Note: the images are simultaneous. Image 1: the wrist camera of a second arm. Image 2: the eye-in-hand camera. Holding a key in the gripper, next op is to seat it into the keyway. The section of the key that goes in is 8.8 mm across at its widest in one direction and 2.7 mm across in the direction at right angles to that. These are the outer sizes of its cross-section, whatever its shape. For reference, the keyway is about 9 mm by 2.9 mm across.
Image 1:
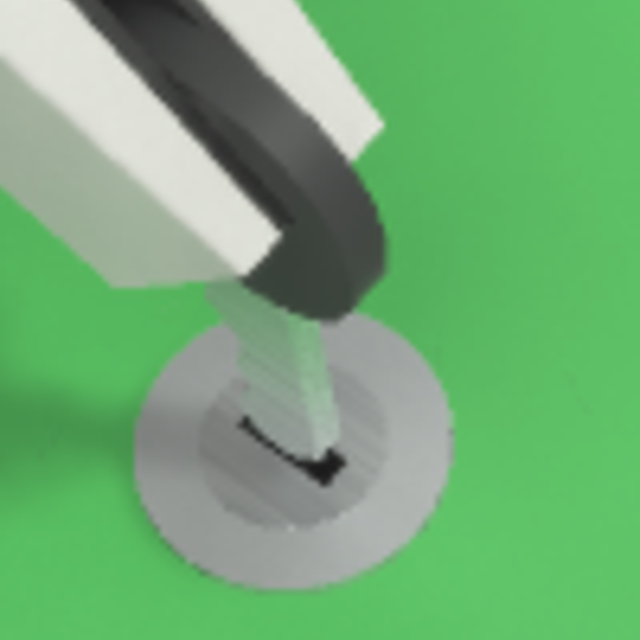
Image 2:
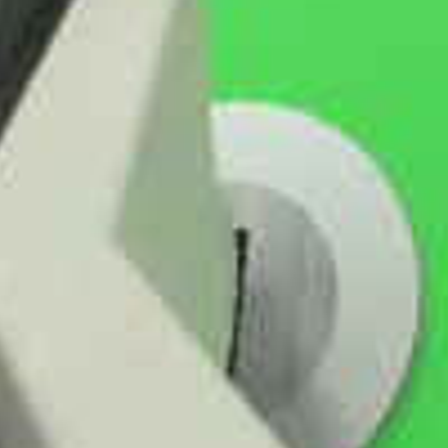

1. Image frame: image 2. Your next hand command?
It's lined up and straight, so guide it straight in.
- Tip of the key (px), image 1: (289, 433)
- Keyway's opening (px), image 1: (292, 443)
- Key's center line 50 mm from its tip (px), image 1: (203, 70)
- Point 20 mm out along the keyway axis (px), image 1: (262, 318)
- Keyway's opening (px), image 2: (218, 304)
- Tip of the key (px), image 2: (214, 299)
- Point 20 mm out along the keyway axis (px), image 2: (140, 237)
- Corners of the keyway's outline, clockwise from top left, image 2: (203, 228), (249, 228), (233, 384), (185, 384)
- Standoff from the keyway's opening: 1.8 mm
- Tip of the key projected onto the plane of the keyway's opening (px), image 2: (220, 304)
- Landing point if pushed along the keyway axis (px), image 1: (292, 444)
